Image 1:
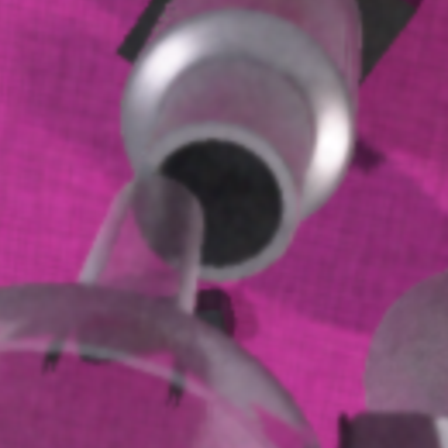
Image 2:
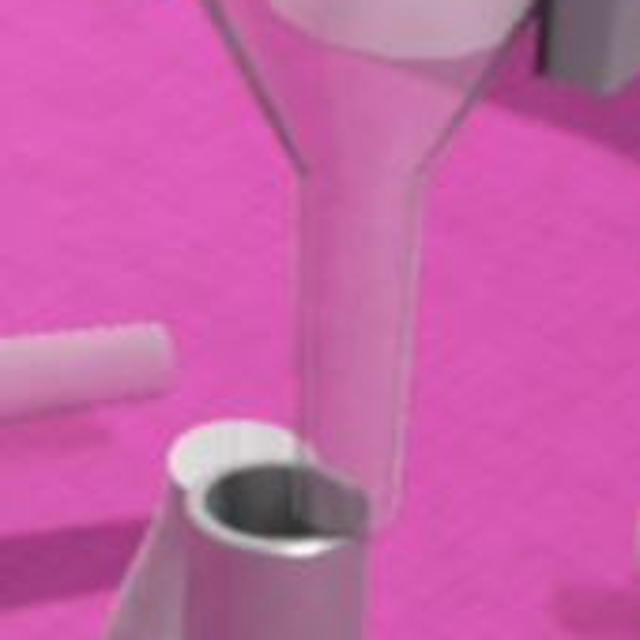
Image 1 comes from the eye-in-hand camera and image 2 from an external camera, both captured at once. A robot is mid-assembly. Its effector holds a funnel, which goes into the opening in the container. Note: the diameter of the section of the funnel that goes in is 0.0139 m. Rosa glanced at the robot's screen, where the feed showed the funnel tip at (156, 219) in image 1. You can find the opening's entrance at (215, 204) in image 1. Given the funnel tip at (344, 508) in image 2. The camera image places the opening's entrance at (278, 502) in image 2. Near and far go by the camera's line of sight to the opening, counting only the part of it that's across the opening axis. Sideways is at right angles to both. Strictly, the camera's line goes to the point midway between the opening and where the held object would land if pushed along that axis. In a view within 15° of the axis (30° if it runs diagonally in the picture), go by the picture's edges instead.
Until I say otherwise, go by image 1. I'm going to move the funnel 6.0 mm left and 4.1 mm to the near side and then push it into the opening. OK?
No. That move goes the wrong way. Swing the funnel's rear end 2° left, pivoting on its tip. Shift the funnel 6.0 mm right and 4.1 mm to the near side. Then slide it straight in.
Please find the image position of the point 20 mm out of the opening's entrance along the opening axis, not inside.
(197, 266)
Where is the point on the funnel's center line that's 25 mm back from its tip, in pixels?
(132, 308)
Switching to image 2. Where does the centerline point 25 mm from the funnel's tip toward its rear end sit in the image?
(354, 299)
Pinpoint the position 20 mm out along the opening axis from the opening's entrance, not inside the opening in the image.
(285, 339)
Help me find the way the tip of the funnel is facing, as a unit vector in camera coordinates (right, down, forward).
[-0.05, 0.91, 0.42]
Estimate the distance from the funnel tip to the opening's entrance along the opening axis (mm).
0.4
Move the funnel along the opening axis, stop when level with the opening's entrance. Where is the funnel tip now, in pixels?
(344, 512)
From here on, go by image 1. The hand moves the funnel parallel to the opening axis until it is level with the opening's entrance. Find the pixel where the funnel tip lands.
(157, 218)
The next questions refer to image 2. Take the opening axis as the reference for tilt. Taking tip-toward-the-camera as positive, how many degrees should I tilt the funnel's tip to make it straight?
-3 degrees
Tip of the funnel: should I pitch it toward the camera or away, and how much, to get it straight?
Away, 3°
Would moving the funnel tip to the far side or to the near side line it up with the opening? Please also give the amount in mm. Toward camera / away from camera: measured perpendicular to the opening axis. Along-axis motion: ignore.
1.4 mm to the far side
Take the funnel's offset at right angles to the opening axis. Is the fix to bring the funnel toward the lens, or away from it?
Away from the lens, 1.4 mm.
